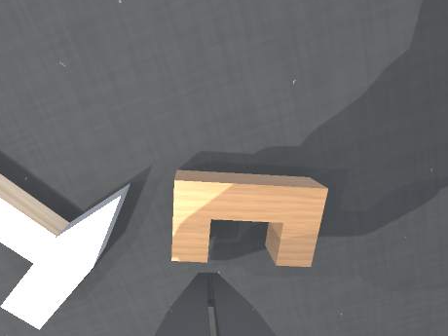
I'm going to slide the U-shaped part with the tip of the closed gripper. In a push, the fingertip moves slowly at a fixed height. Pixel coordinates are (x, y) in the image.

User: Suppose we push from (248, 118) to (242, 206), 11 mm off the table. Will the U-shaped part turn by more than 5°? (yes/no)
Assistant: no

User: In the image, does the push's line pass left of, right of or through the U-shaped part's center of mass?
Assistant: Through it

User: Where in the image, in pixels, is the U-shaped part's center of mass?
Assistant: (243, 211)

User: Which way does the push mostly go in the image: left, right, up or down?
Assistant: down
